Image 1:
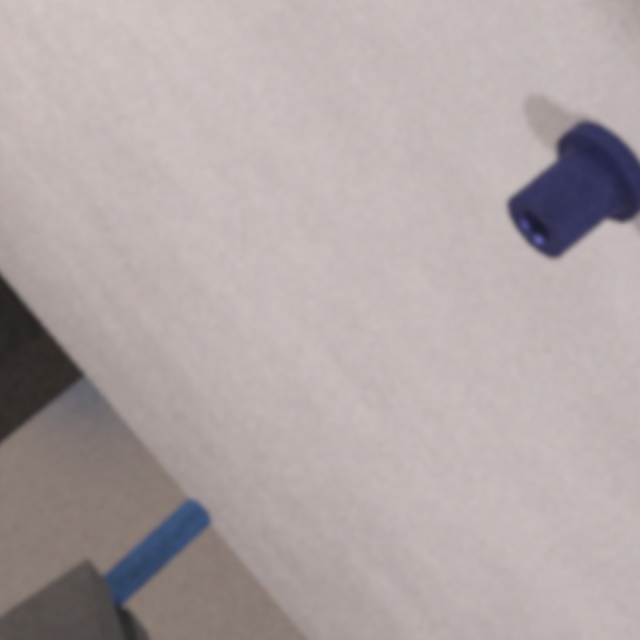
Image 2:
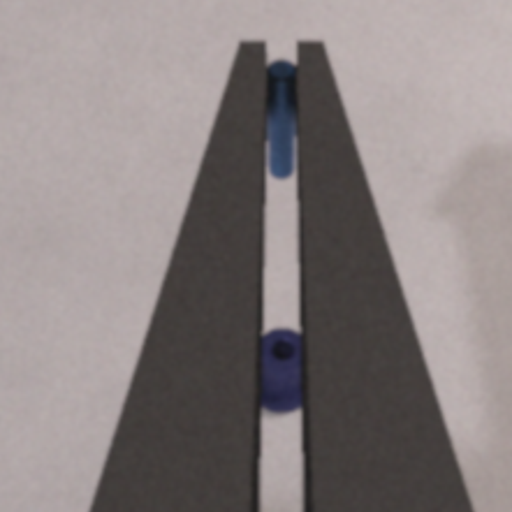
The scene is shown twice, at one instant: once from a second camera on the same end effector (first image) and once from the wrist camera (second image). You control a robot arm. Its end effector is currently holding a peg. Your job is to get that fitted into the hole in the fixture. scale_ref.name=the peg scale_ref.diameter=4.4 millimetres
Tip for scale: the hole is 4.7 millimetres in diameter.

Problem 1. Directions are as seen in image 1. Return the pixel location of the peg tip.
(202, 508)

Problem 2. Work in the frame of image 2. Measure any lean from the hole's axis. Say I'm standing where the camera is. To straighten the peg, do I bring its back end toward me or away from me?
Away

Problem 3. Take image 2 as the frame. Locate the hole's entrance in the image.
(282, 348)

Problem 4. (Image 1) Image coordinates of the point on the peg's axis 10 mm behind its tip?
(143, 562)

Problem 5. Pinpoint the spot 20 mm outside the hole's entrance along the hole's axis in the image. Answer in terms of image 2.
(283, 288)

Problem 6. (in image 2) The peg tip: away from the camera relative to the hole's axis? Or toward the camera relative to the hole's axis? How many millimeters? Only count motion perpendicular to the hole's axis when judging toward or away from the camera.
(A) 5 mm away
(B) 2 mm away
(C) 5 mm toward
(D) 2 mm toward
D

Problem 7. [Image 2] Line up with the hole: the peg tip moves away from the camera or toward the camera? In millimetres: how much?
2 mm away

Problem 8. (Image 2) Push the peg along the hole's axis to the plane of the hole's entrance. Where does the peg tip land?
(279, 356)

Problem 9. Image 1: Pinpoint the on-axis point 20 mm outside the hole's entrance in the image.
(411, 326)

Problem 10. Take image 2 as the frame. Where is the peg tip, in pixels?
(281, 170)

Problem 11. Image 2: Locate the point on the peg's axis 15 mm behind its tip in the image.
(281, 116)

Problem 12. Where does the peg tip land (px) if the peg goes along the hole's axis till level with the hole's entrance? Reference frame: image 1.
(544, 232)

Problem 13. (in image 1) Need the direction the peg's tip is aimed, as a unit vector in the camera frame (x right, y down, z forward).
[0.73, -0.67, 0.14]

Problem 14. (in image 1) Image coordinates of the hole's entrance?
(534, 227)

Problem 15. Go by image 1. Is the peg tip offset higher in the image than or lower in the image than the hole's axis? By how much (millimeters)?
1 mm lower

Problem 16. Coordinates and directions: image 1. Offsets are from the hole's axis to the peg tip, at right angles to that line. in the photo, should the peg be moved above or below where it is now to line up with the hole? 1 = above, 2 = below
1
